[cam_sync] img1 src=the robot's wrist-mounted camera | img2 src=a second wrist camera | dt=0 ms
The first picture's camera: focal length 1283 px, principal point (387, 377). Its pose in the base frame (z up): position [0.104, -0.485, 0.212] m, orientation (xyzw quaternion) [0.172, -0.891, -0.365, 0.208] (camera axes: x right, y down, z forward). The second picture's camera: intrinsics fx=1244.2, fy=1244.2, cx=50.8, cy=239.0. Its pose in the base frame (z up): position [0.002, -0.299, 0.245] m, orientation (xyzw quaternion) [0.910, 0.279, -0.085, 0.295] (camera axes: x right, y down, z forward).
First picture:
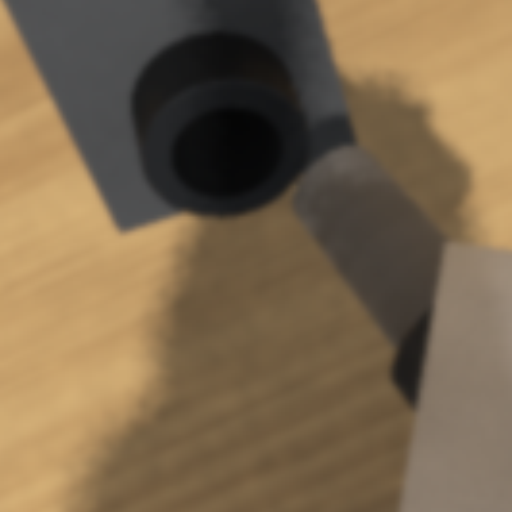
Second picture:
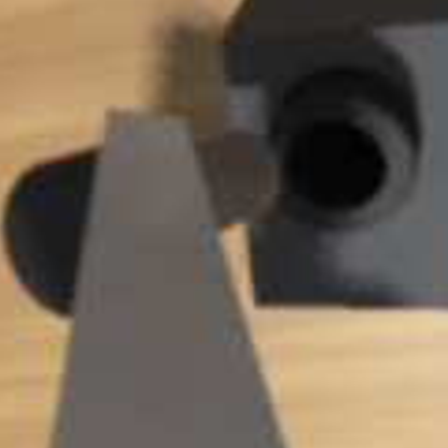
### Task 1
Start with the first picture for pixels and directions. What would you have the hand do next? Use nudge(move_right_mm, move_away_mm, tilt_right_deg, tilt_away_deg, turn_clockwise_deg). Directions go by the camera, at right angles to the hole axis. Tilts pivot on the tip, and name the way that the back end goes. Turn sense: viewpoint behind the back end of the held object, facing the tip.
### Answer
nudge(-13.4, -3.3, -18, -14, 0)

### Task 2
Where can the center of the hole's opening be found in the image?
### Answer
(227, 153)

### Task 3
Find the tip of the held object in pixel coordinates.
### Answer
(333, 183)

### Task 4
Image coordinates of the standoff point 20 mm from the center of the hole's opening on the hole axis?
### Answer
(251, 243)

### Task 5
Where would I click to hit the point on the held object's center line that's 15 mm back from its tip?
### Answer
(391, 254)

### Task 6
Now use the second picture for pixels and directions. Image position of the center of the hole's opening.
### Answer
(335, 166)

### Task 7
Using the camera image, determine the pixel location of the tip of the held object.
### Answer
(241, 173)

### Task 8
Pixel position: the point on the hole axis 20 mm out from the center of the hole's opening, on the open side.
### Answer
(317, 225)

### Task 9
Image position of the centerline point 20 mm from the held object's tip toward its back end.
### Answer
(172, 199)

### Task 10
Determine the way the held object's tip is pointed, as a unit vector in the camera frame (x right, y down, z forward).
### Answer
[0.62, -0.24, 0.75]

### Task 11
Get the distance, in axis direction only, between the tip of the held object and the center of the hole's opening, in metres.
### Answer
0.0092

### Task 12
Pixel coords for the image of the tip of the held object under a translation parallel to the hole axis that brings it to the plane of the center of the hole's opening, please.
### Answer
(252, 148)

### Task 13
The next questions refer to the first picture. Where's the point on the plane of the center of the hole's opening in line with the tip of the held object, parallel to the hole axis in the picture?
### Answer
(319, 144)

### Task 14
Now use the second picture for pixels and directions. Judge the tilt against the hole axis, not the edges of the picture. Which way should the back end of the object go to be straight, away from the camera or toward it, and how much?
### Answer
Away from the camera, 7 degrees.
